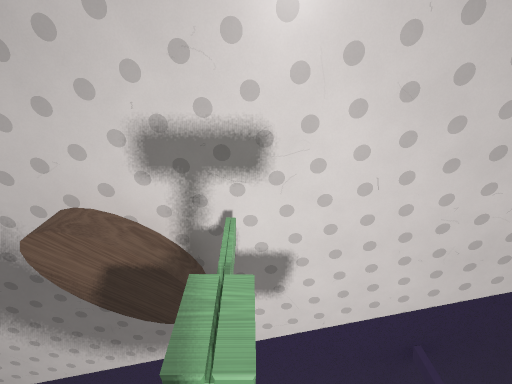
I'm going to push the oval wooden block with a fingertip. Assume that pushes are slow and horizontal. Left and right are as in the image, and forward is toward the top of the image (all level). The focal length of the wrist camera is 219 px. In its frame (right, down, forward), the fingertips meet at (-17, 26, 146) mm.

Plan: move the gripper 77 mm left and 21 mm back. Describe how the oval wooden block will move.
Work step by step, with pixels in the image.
The push goes from (231, 231) to (124, 255).
In the image, it goes mostly left.
The center of mass is at (130, 270). Projected to the push's height, it's at (126, 277).
The push's line passes above the center of mass.
Pushing left, above the center of mass, turns it counterclockwise.
Answer: It slides, and turns counterclockwise by about 15° (seen from above).
